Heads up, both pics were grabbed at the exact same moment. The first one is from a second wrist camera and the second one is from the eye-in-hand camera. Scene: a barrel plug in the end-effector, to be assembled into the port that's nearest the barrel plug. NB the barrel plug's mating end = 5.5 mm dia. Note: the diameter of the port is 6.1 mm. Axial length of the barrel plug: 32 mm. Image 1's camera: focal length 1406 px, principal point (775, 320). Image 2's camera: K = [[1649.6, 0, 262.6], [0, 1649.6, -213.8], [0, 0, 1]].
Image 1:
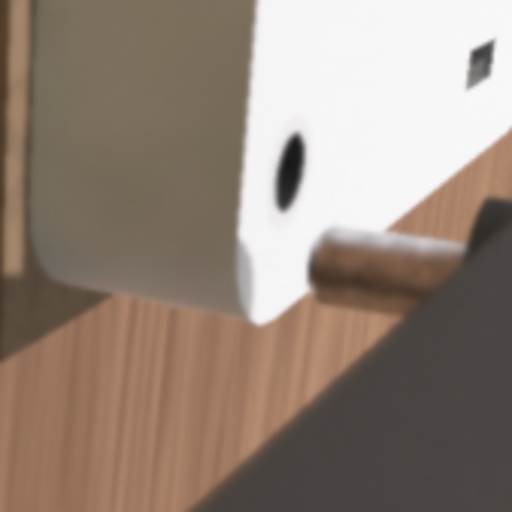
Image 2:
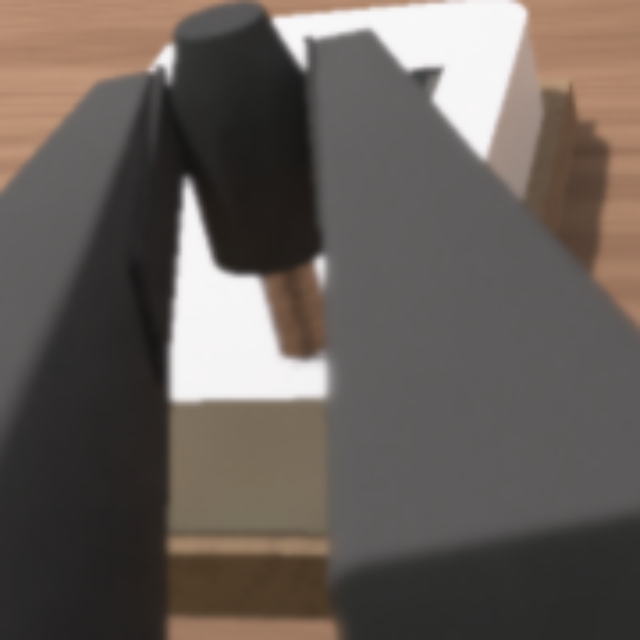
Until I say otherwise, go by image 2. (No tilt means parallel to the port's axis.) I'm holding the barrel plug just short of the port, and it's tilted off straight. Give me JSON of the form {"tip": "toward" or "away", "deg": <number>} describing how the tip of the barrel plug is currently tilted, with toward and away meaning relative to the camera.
{"tip": "toward", "deg": 2}
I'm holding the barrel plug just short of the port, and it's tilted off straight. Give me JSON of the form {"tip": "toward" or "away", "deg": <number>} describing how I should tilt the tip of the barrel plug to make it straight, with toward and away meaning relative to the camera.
{"tip": "away", "deg": 2}
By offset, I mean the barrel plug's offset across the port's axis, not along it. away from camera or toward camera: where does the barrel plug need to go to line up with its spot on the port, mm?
away from camera, 10.6 mm
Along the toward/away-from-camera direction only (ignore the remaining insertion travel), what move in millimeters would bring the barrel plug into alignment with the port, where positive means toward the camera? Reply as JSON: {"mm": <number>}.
{"mm": -10.6}
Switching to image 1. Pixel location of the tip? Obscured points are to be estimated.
(315, 262)
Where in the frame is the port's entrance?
(289, 172)
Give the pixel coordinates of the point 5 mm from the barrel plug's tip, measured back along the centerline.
(389, 274)
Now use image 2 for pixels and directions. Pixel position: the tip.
(308, 350)
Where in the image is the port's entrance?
(318, 343)
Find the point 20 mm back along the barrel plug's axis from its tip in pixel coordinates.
(253, 147)
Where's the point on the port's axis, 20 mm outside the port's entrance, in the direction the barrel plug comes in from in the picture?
(277, 156)
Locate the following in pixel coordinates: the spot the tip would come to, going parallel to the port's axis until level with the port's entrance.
(321, 408)
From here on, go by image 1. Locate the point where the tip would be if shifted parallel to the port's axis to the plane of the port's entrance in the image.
(228, 244)
